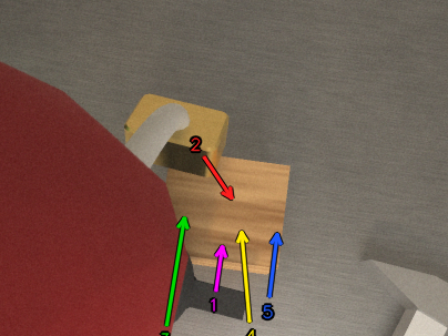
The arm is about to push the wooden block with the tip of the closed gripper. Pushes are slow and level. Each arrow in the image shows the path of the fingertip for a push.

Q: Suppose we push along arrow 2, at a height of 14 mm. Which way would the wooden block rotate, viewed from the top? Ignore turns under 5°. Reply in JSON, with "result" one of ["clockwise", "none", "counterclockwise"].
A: {"result": "clockwise"}

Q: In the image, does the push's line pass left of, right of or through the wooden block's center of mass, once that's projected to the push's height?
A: Right of it

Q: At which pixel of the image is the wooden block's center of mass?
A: (224, 218)

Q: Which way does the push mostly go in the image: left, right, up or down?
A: down

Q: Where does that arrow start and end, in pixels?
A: From (204, 157) to (231, 197)
